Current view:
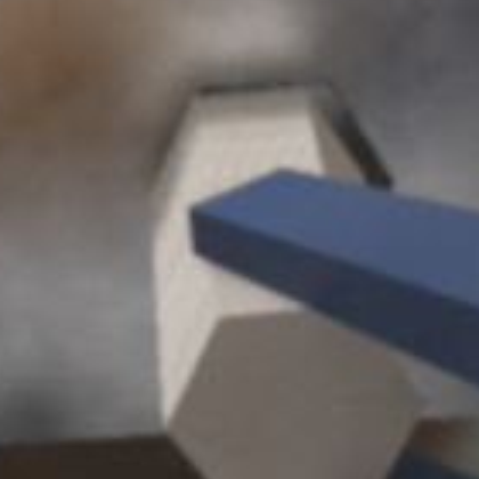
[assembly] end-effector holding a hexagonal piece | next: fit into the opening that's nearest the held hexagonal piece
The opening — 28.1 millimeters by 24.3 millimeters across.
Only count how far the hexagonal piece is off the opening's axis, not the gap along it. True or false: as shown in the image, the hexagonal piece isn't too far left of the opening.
False

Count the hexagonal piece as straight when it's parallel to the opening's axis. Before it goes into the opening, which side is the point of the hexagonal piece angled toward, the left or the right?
It's angled toward the left.

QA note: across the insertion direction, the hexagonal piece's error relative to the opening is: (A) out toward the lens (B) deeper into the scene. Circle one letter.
A

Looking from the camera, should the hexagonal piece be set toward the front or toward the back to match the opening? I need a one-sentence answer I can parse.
It should be set toward the back.
